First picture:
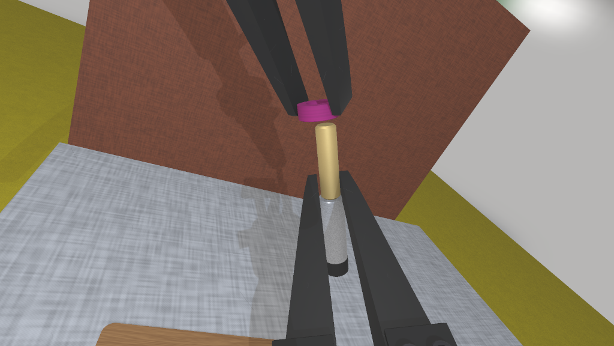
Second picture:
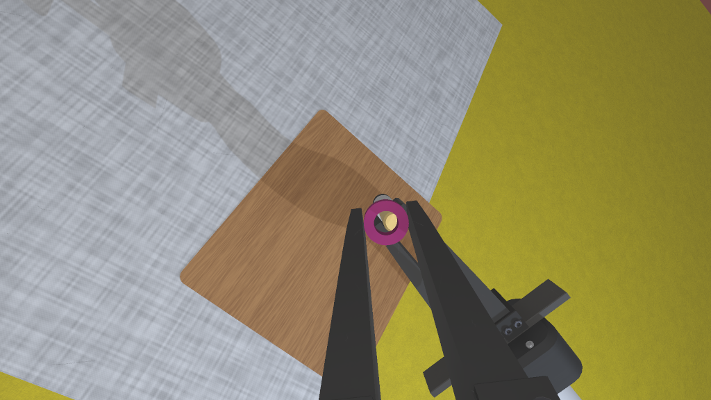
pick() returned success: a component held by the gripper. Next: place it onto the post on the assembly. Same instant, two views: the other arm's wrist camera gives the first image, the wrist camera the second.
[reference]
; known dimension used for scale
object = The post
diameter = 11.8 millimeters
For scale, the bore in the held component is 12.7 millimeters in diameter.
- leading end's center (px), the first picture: (319, 117)
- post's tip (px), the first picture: (325, 124)
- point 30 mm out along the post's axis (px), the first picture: (321, 67)
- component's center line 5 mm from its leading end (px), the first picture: (318, 108)
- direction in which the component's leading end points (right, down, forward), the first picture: [0.12, 0.93, 0.35]
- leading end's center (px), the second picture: (385, 220)
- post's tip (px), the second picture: (394, 222)
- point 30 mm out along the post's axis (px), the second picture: (400, 232)
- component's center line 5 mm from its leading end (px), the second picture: (385, 222)
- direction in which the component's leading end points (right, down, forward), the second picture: [0.03, -0.10, 0.99]
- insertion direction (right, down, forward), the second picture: [0.01, -0.09, 1.00]
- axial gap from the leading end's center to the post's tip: 3.3 mm
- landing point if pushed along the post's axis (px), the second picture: (384, 219)
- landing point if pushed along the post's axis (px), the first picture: (319, 123)
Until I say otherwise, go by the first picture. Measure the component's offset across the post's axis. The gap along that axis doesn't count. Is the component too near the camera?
No
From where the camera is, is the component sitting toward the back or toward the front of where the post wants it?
back
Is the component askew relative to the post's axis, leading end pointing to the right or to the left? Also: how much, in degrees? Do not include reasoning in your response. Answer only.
1° right
